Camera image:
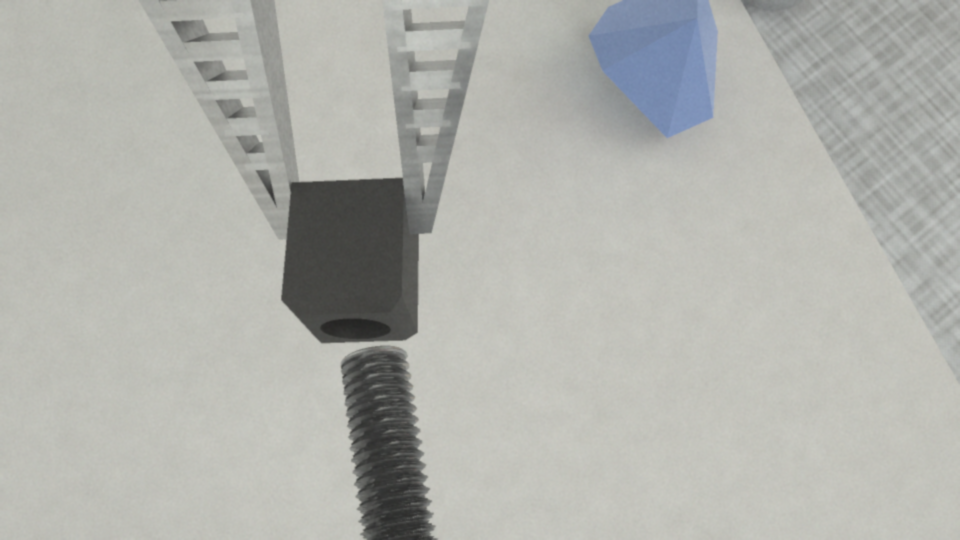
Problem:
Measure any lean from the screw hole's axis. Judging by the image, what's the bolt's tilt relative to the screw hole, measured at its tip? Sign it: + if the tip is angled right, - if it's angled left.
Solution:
-9°
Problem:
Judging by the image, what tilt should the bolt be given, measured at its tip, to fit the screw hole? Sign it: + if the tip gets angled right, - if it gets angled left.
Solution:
9°
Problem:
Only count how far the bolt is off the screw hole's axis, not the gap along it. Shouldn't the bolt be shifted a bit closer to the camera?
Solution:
No
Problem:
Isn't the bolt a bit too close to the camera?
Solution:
Yes
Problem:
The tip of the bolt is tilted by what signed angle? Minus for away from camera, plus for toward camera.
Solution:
-5°
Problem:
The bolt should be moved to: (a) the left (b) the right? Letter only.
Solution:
a
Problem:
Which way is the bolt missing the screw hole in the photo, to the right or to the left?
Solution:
It's missing it to the right.
